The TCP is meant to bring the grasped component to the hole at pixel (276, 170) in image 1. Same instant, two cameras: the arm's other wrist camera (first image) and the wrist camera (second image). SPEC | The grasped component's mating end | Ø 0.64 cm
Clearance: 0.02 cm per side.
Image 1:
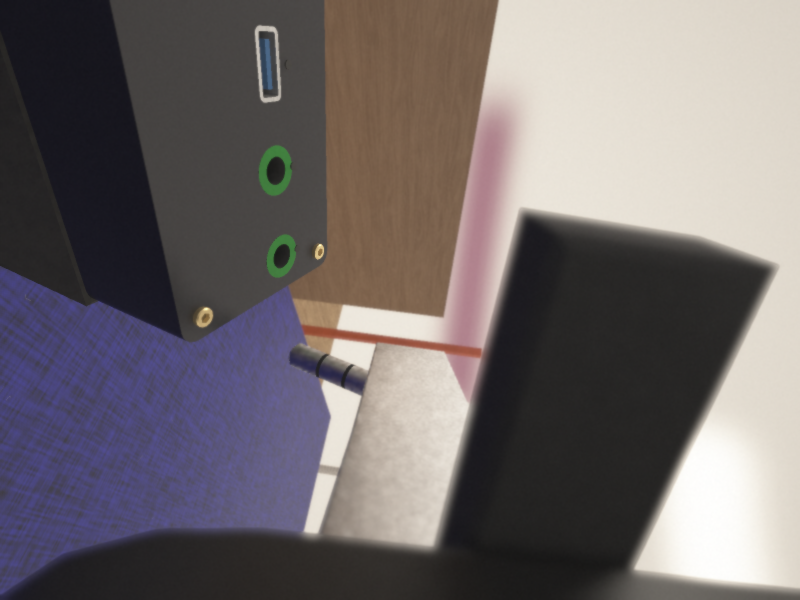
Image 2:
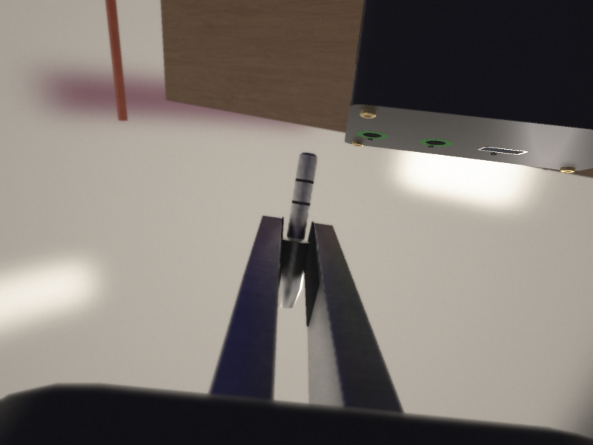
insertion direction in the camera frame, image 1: [-0.88, -0.29, 0.37]
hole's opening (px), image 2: [435, 142]

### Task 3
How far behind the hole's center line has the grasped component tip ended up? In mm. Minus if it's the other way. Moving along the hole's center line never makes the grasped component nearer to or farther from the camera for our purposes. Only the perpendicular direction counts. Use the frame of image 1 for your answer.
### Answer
15

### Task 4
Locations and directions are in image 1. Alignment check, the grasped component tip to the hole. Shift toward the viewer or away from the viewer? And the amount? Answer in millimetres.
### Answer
toward, 15 mm
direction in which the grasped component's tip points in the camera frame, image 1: [-0.89, -0.30, 0.35]
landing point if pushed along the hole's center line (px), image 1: [260, 339]
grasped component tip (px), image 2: [309, 153]

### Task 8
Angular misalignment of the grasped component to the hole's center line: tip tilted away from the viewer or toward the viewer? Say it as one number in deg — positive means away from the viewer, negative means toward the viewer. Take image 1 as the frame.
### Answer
-1
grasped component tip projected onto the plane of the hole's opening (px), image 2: [313, 120]
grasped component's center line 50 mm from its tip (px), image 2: [286, 296]
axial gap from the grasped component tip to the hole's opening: 11 mm
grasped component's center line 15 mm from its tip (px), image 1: [342, 373]
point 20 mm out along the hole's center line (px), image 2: [426, 198]
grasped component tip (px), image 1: [294, 353]
